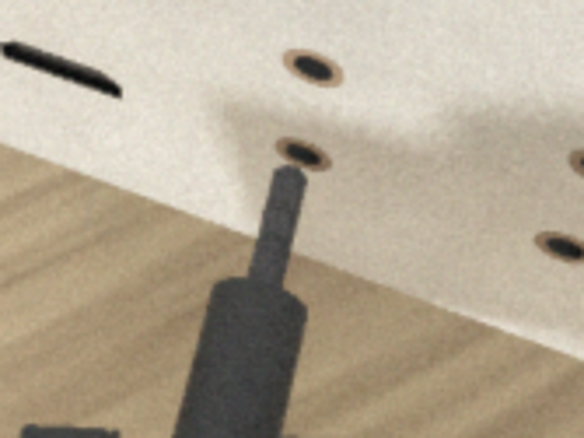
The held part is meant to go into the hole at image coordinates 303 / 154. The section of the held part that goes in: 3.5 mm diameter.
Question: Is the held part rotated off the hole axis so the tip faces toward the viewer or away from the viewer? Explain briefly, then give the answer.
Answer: If it were straight, the held part would be seen about 65° from end-on
It's seen about 61° from end-on
Its back end leans 65 - 61 = 4° toward the viewer, so its tip points away from the viewer
Answer: away
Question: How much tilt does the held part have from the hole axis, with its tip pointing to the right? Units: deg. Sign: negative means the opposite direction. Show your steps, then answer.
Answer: Tip at (291, 171)
20 mm back along its center line: (244, 364)
If it were straight, that would be at (219, 361)
The difference has a component of 24.4 px to the right
At about 11.14 px/mm, that's 24.4 / 11.14 = 2.2 mm
Its back end leans asin(2.2 / 20) = 6° that way, so its tip points to the left
Answer: -6
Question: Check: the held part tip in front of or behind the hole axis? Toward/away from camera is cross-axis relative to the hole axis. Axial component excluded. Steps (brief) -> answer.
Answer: Tip at (291, 171), hole at (303, 154)
Gap along the axis ≈ 6.2 mm
Pushed straight in, it lands at (311, 118)
Its miss has a component of 36.2 px toward the viewer
Scale that way ≈ 4.31 px/mm
Offset = 36.2 / 4.31 = 8.4 mm
Answer: in front
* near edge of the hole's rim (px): (306, 146)
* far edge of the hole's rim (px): (300, 162)
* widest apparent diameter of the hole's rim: 39 px
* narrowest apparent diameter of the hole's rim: 17 px
